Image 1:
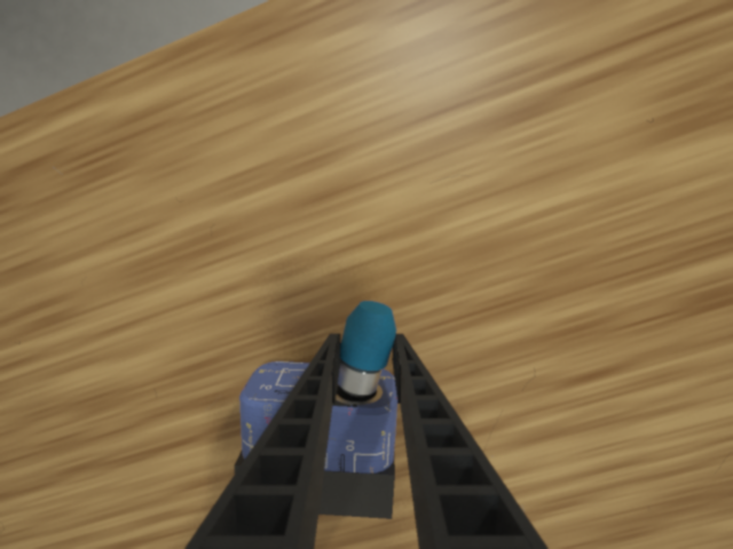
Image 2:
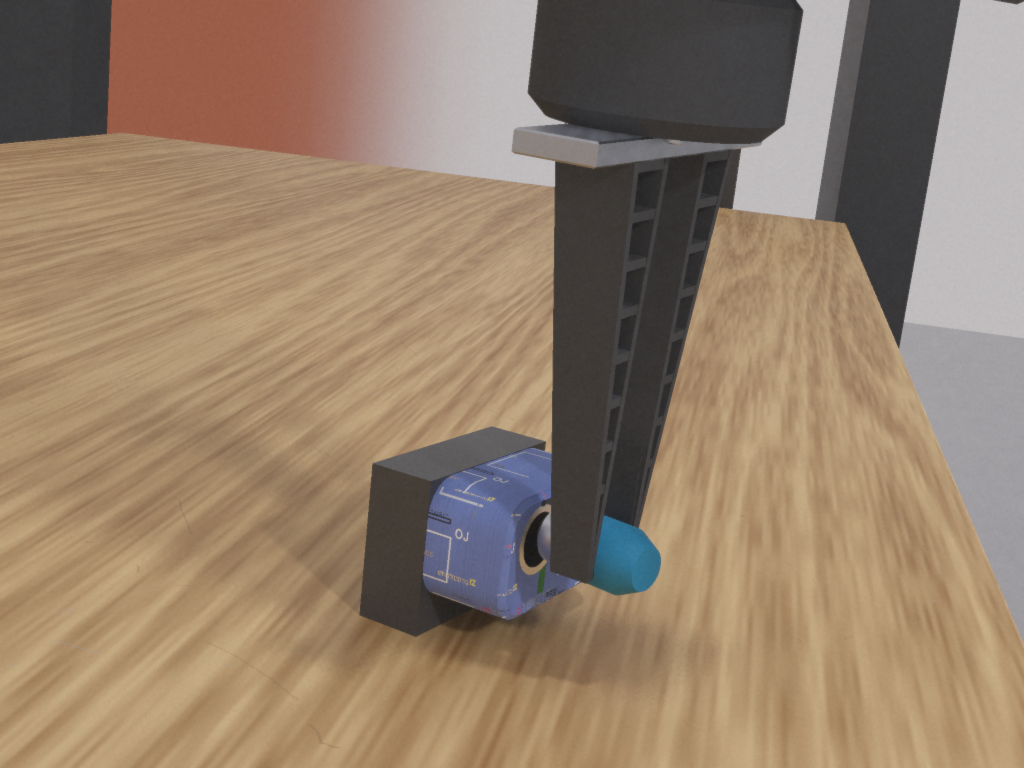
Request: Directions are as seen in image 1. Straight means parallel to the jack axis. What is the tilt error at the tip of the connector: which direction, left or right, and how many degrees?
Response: Left, 11°
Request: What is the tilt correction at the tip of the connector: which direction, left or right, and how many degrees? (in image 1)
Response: Right, 11°
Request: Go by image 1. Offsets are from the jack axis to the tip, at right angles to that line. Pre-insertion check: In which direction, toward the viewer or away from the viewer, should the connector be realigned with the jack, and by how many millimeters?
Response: Away from the viewer, 3.4 mm
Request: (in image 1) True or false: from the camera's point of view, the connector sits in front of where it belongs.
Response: True
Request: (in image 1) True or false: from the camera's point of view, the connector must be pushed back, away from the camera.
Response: True
